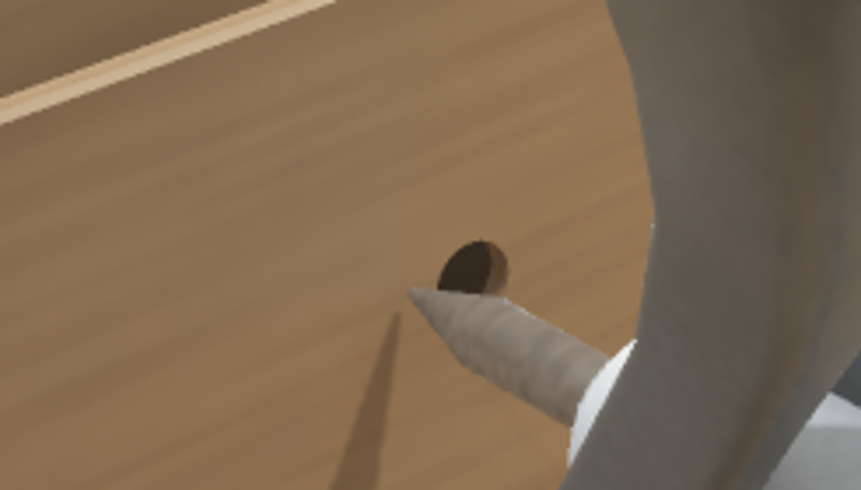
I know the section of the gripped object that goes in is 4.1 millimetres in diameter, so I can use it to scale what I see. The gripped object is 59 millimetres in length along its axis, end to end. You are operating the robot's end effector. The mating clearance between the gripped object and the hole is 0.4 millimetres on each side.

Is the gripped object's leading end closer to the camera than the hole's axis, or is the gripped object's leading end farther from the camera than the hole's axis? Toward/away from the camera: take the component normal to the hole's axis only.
Closer
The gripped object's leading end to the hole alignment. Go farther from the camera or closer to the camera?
Farther
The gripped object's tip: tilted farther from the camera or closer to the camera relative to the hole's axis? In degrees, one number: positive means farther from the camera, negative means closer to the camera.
0.0
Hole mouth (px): [472, 283]
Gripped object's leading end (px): [412, 293]
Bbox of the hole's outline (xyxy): [436, 240, 508, 326]
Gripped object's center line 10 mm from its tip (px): [535, 362]
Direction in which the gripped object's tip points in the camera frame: [-0.71, -0.41, 0.57]
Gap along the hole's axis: 0.7 mm
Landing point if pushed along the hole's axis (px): [404, 288]
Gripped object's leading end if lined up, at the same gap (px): [481, 288]
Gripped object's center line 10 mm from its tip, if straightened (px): [535, 362]
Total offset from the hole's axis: 4.7 mm
